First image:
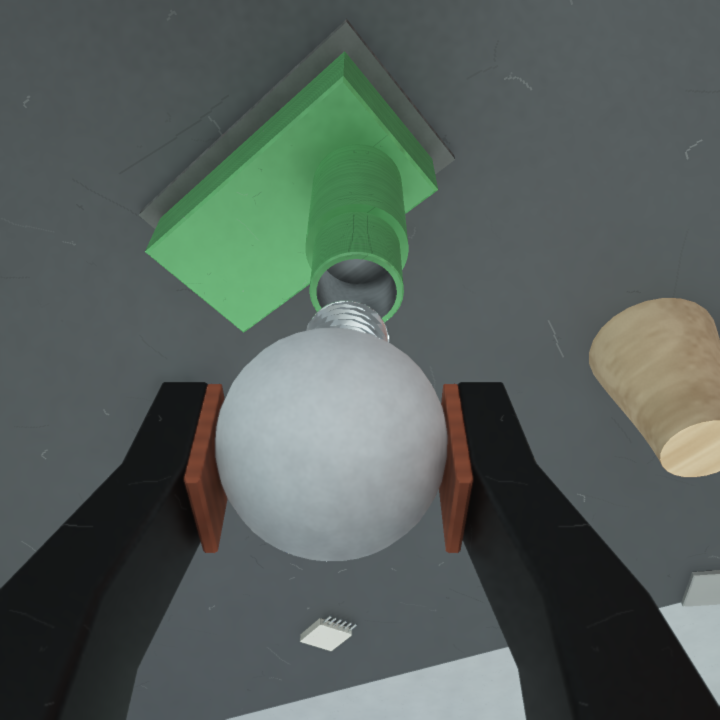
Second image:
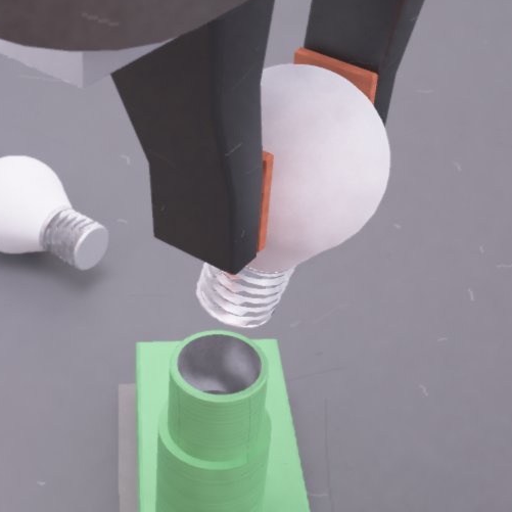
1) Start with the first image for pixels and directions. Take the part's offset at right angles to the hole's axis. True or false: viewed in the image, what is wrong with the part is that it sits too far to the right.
False

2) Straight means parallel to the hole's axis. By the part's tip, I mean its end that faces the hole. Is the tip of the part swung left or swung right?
It's swung right.

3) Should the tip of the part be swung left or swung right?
It should be swung left.

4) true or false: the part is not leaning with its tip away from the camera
false

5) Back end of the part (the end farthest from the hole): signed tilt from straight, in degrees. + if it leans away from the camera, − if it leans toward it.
-13.8°

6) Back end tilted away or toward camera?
toward

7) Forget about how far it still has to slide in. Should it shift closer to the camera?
No

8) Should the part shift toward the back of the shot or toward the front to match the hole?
Toward the back
